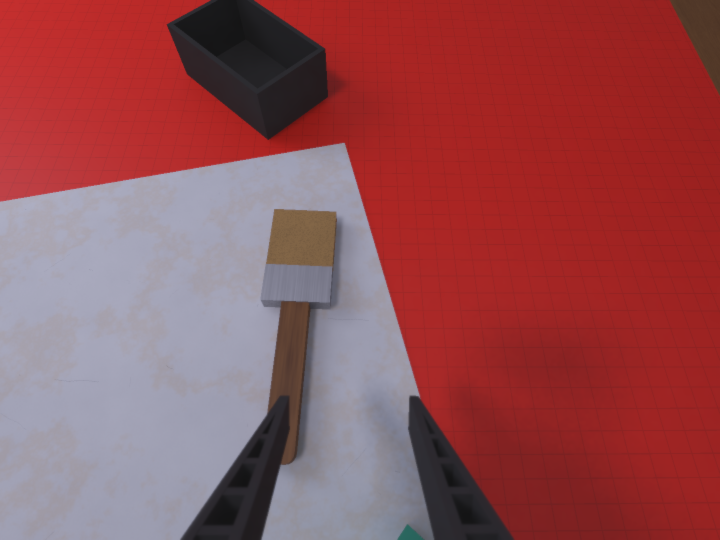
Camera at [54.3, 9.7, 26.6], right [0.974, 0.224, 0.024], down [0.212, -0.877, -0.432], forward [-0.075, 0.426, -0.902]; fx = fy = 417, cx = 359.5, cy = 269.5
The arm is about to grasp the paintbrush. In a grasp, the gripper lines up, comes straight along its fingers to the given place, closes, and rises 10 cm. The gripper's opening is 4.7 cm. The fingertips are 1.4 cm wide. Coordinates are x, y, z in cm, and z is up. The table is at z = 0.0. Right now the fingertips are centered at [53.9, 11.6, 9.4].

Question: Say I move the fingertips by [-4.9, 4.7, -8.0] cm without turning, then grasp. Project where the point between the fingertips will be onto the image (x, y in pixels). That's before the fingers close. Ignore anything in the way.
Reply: [290, 332]

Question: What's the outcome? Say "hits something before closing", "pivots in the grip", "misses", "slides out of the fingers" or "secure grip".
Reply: secure grip
